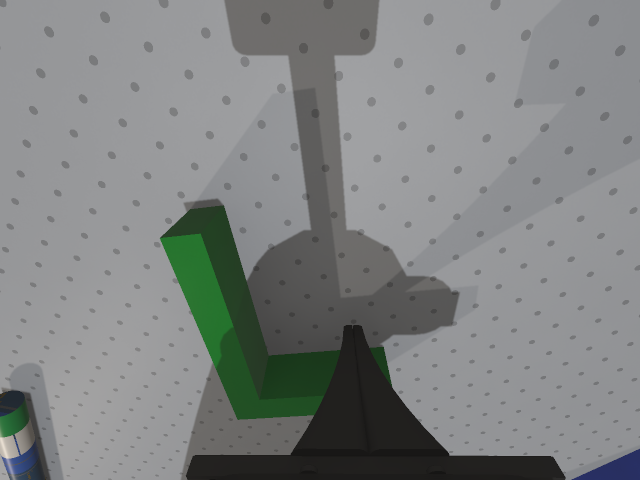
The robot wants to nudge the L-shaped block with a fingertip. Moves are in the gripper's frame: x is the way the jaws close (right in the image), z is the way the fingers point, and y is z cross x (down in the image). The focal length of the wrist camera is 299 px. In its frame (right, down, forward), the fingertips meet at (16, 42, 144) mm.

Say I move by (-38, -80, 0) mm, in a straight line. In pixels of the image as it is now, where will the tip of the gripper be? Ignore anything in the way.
(250, 164)

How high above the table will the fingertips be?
5 mm

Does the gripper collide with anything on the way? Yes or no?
No
